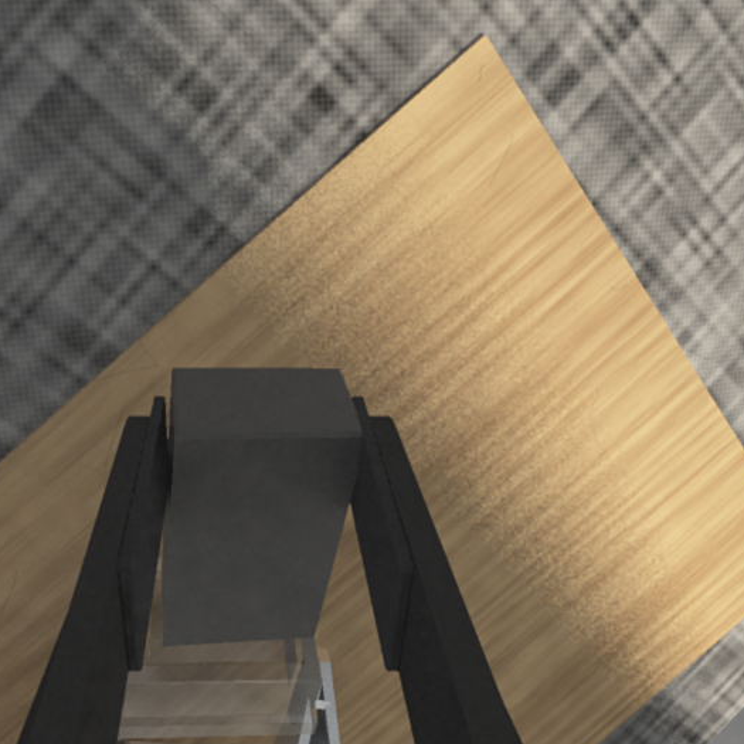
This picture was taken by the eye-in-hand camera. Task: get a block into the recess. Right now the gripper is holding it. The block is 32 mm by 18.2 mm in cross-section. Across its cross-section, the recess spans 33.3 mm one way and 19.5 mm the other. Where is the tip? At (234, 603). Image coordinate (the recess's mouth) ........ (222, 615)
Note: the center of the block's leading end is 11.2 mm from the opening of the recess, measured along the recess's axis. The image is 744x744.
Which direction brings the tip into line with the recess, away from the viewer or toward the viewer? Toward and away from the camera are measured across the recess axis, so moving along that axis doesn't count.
away
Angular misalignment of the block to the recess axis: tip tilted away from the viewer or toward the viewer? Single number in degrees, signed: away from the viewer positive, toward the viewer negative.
-3
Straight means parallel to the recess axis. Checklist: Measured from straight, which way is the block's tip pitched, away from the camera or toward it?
The tip is pitched 3° toward the camera.
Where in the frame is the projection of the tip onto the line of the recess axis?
(227, 588)
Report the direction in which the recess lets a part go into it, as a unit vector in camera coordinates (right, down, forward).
[-0.10, 0.83, 0.55]
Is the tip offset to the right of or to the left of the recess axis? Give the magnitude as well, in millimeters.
2.2 mm right
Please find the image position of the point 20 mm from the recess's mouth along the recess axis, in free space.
(230, 565)
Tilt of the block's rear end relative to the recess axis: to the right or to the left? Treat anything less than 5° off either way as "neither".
neither
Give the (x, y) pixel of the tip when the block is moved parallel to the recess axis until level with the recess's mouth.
(229, 629)
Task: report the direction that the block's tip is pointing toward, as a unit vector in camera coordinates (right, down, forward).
[-0.10, 0.86, 0.50]
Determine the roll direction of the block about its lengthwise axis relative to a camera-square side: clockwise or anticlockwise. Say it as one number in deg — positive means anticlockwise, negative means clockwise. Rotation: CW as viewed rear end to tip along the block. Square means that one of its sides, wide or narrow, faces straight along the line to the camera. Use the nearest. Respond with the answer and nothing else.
+14
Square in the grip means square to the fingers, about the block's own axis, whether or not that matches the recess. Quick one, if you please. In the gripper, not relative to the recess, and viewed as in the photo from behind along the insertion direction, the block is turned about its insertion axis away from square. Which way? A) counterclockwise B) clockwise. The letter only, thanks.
A
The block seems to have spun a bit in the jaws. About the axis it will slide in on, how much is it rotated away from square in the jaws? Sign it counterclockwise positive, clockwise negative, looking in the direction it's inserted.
7°
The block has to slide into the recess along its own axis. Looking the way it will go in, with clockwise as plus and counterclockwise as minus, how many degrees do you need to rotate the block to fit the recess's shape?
+3°
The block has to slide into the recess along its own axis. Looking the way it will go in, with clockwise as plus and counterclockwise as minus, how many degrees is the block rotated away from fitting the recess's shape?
-3°
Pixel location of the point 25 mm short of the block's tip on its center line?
(245, 528)
